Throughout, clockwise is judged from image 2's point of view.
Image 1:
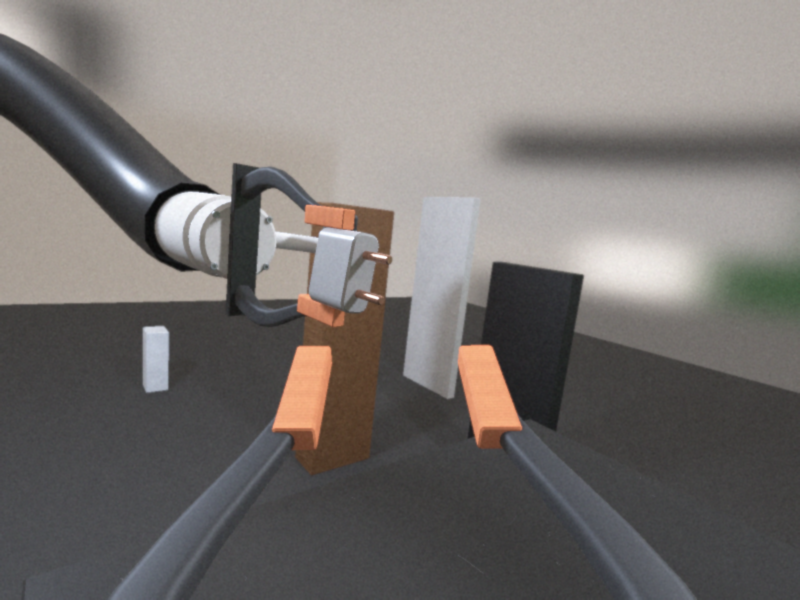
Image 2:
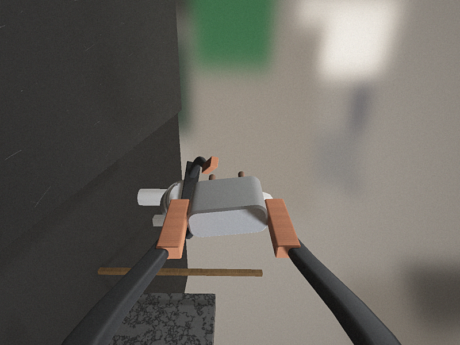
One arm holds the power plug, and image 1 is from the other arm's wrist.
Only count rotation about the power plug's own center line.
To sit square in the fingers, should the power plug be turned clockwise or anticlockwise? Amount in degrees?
clockwise, 7°

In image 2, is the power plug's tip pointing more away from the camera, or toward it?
away

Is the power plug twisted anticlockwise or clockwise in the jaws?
anticlockwise
